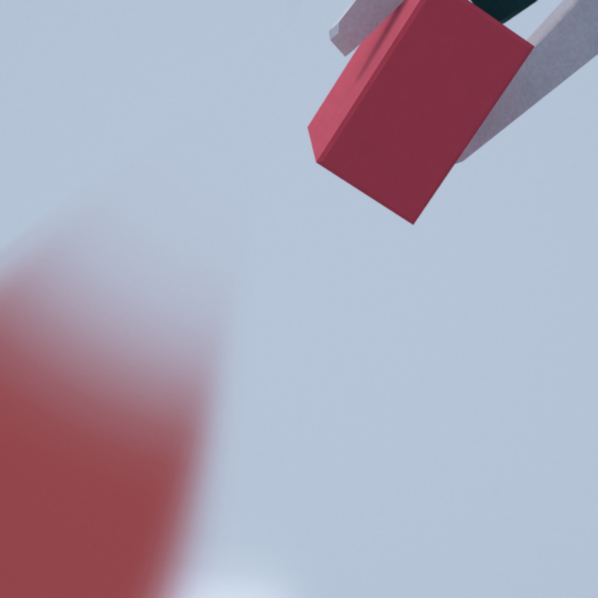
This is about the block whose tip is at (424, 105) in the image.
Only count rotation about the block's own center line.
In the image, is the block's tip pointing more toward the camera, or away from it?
Toward

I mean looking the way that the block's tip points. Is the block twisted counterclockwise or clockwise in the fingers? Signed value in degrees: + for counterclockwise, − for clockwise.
-14.2
